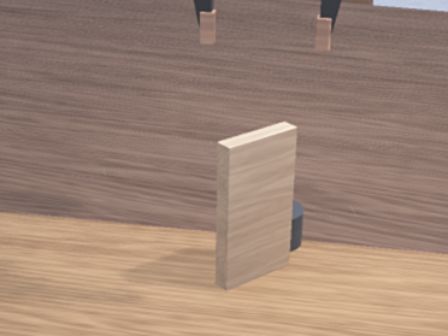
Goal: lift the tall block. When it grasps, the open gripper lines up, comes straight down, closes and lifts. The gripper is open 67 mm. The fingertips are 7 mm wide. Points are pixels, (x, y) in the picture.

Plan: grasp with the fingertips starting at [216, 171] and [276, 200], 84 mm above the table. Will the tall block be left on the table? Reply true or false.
false
